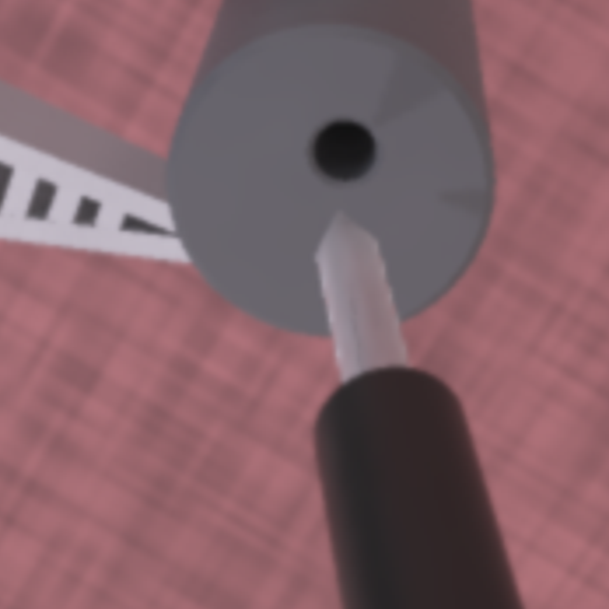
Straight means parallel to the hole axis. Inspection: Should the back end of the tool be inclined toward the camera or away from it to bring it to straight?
The back end should be inclined 6° toward the camera.
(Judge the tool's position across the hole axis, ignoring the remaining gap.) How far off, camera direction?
3.5 mm too far from the camera.
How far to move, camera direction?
3.5 mm toward the camera.
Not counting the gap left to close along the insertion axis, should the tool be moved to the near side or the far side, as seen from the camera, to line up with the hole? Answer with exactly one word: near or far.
near
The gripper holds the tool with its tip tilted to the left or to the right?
The tip is tilted to the left.
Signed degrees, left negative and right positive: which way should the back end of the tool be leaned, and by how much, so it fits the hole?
-8°
